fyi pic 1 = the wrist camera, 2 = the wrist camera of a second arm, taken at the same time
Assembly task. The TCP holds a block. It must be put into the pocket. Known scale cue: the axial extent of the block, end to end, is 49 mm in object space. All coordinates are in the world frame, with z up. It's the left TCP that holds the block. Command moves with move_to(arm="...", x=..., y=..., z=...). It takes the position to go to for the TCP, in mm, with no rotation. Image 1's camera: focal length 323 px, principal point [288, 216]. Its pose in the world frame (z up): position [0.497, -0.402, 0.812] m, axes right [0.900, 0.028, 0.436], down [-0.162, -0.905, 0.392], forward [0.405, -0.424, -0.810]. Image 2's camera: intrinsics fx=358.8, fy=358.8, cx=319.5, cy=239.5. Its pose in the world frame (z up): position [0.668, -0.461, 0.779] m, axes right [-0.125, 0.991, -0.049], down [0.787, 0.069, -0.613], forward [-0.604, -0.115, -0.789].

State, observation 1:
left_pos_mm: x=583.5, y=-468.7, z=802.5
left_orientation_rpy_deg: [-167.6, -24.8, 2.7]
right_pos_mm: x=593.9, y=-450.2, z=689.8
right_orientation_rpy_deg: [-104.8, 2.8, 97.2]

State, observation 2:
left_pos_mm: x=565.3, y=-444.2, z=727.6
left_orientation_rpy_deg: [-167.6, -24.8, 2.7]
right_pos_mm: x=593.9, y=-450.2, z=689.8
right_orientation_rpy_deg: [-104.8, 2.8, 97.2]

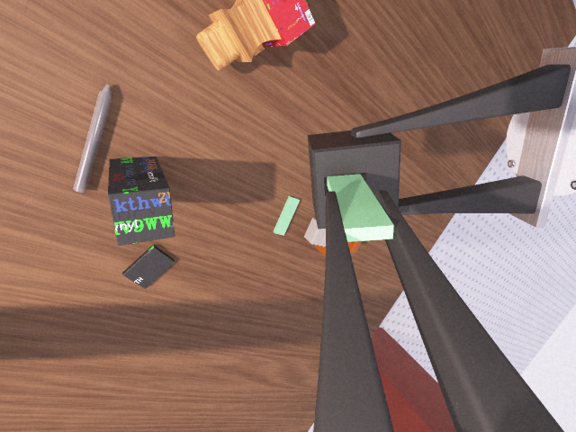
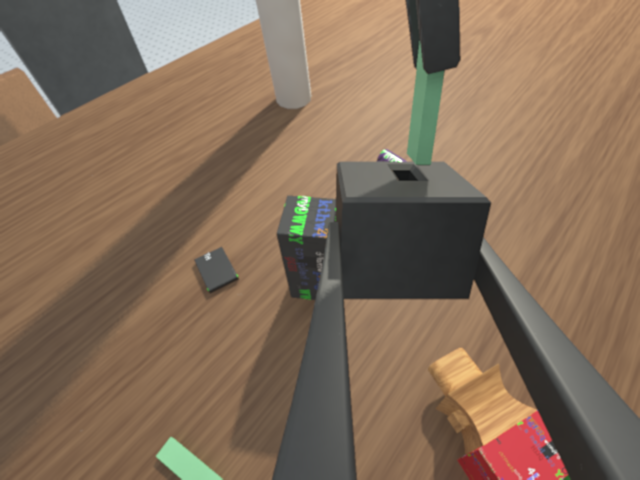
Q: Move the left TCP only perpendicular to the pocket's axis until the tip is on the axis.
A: move_to(arm="left", x=566.9, y=-447.5, z=728.3)
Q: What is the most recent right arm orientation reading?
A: [-104.8, 2.8, 97.2]
